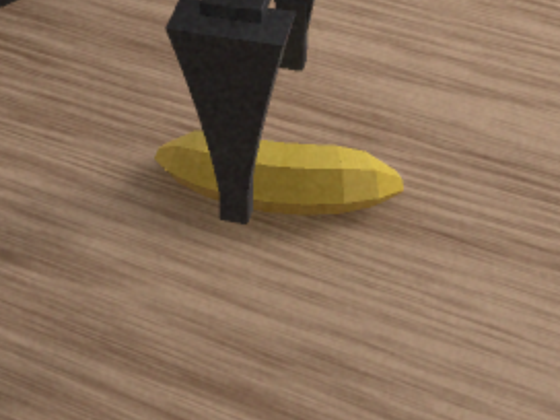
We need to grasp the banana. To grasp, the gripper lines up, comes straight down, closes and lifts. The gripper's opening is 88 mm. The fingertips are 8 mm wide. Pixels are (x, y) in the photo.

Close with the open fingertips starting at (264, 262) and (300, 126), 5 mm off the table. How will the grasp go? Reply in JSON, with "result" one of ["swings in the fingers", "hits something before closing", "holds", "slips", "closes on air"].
{"result": "holds"}
